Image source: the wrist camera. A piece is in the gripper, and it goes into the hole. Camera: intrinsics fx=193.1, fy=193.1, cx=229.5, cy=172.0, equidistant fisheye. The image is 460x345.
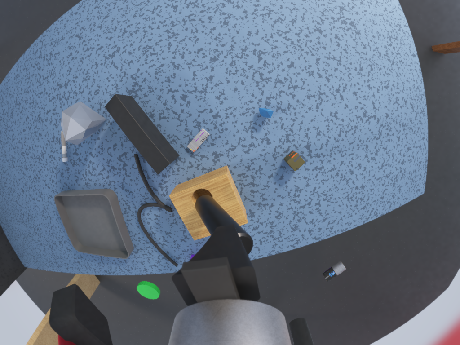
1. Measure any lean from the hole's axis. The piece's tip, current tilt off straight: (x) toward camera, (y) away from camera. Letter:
y
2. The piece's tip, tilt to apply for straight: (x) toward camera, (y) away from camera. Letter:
x
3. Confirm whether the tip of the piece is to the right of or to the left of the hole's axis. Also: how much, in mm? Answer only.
Right, 5.4 mm
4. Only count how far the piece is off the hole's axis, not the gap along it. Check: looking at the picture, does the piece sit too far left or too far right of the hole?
Too far right
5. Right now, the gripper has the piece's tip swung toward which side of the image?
Left
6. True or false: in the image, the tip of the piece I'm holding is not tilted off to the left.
False
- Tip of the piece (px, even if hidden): (204, 204)
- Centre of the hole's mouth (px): (202, 198)
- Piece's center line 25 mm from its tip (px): (209, 211)
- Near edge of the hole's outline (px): (204, 189)
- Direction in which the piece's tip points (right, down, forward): [-0.36, -0.17, 0.92]
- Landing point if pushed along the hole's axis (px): (206, 199)
